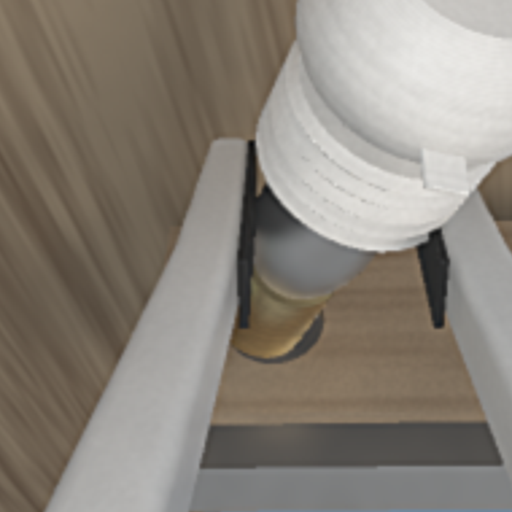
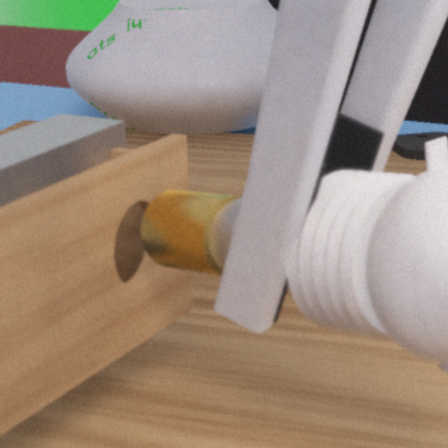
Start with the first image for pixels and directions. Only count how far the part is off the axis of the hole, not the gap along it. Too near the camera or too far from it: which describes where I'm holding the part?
Too near the camera.
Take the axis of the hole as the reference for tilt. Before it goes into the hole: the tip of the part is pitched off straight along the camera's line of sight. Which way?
Away from the lens
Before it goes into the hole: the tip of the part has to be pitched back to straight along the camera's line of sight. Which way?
Toward the lens
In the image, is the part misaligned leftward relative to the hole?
Yes
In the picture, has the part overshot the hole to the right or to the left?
It has overshot to the left.
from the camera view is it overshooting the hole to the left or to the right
to the left
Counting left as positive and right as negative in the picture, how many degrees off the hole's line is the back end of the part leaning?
-18.0°
